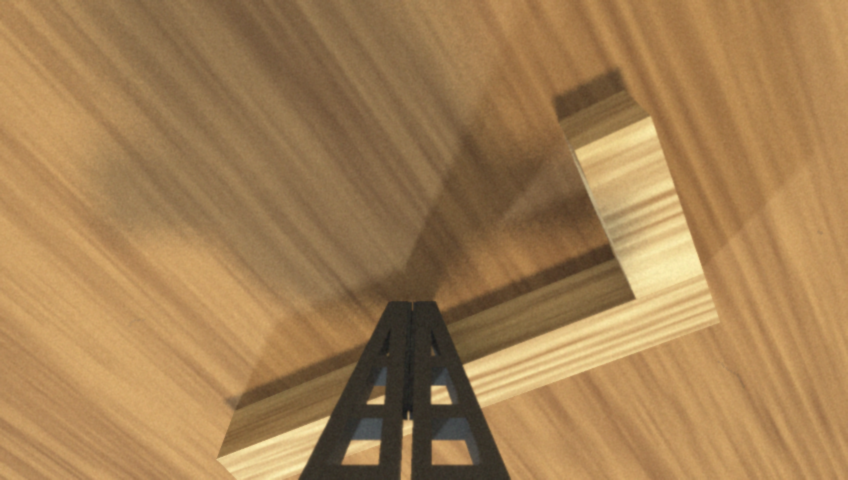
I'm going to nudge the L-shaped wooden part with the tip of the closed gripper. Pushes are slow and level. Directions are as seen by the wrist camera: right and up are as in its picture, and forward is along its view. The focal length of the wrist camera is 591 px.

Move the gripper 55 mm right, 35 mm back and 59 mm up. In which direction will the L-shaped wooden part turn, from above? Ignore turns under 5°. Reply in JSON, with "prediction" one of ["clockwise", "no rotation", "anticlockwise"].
{"prediction": "clockwise"}

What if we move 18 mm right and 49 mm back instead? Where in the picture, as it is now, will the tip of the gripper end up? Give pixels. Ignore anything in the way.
(522, 345)

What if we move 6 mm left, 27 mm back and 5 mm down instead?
(378, 348)
